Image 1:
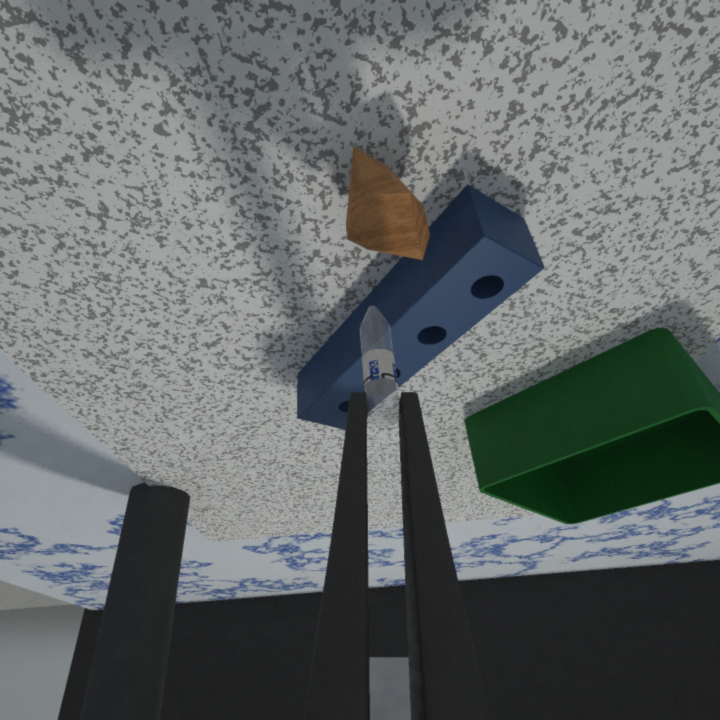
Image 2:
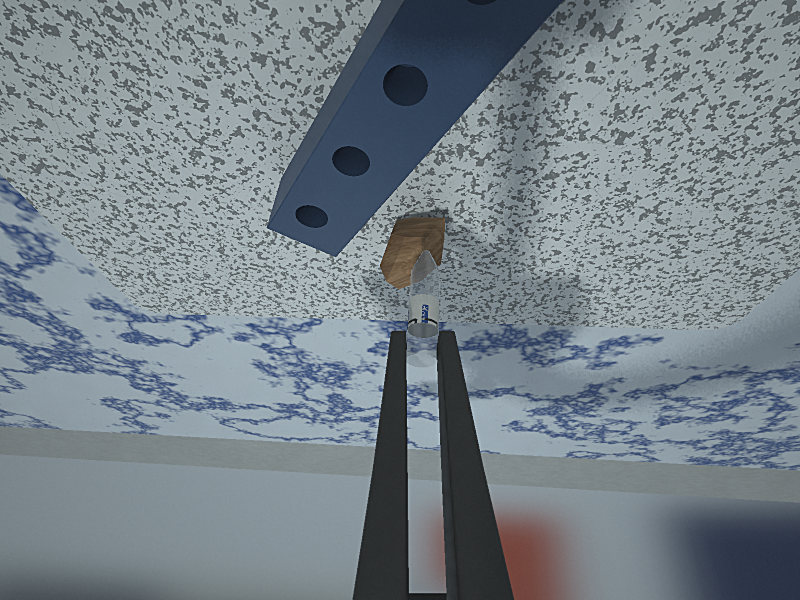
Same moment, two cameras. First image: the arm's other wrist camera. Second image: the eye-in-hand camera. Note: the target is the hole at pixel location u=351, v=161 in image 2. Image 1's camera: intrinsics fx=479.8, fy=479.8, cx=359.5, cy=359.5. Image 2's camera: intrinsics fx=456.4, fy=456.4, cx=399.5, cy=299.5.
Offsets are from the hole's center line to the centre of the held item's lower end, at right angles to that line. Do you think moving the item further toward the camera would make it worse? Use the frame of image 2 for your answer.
No
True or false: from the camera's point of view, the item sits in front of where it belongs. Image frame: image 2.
False
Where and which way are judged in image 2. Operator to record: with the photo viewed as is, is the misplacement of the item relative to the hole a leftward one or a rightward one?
Rightward
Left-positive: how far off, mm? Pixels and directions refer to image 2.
-26.0 mm
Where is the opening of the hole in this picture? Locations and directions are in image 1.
[431, 335]
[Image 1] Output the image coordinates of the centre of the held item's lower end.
[372, 307]
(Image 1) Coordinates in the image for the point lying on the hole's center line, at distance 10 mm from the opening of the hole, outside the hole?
[436, 357]
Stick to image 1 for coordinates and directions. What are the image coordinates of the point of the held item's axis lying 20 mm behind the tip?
[378, 359]
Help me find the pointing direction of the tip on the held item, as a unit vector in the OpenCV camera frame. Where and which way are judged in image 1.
[-0.07, -0.81, 0.59]
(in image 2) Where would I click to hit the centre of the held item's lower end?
[426, 252]
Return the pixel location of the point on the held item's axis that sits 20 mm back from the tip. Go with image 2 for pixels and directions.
[423, 303]
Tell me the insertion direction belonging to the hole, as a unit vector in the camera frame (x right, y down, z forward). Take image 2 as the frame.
[0.07, -0.84, 0.54]
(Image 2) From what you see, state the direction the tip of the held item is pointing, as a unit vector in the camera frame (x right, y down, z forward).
[0.07, -0.84, 0.54]
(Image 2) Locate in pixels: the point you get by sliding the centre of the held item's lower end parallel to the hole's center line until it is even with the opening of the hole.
[427, 229]
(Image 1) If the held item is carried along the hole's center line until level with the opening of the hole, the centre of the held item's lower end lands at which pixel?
[370, 285]
